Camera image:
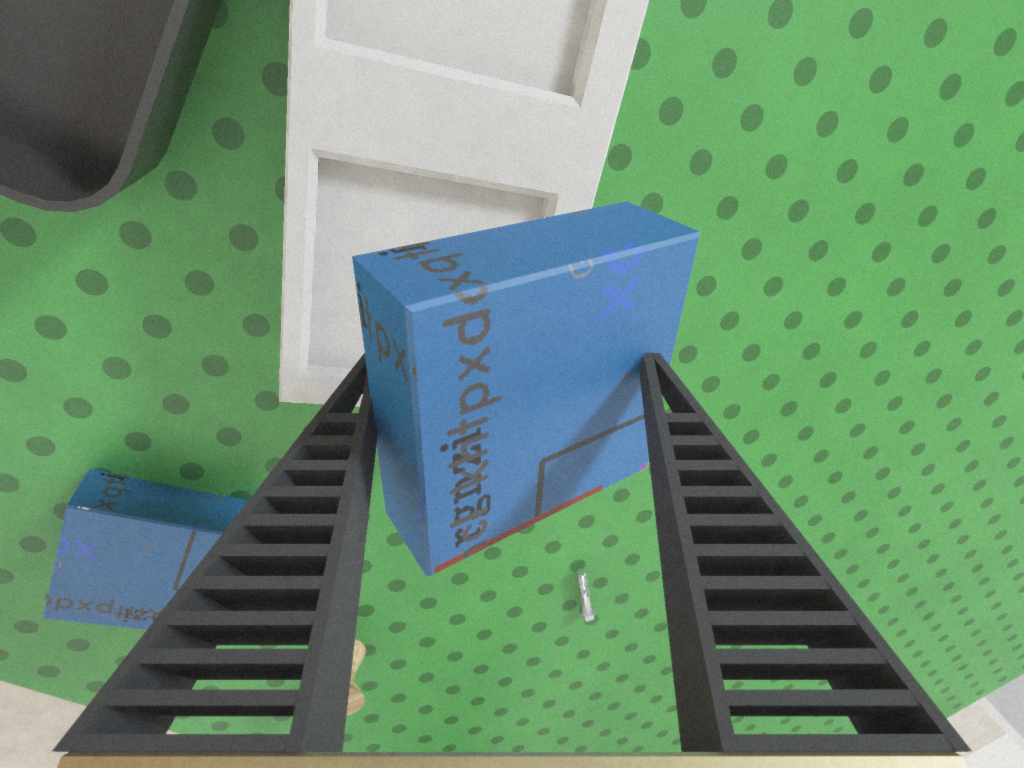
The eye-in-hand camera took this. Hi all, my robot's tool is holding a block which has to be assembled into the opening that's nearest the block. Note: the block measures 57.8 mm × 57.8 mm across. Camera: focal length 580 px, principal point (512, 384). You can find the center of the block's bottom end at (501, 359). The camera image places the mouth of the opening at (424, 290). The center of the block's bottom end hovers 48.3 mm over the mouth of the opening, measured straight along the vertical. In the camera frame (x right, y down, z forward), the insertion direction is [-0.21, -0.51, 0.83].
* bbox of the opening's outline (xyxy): [306, 158, 550, 389]
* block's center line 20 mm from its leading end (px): (559, 409)
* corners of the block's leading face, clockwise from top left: (355, 258), (621, 204), (590, 420), (387, 506)
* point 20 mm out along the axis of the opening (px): (431, 320)
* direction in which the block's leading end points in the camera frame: [-0.55, -0.50, 0.67]
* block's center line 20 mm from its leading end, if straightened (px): (523, 411)
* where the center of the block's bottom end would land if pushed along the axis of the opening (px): (466, 277)
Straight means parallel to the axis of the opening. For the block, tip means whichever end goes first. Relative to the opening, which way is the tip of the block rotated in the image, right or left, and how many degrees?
Left, 19.5 degrees
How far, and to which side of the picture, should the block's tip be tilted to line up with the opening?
19.5° to the right
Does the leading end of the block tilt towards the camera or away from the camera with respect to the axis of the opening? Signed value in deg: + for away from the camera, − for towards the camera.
-9.8
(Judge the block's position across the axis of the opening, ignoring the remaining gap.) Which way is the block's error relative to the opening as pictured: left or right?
Right
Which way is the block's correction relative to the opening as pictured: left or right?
Left
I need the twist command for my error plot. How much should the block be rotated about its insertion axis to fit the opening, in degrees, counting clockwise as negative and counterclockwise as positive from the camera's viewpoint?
-12.2°
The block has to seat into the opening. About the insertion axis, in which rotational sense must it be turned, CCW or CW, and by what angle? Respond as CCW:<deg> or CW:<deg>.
CW:12.2
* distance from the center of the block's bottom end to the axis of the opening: 12.2 mm
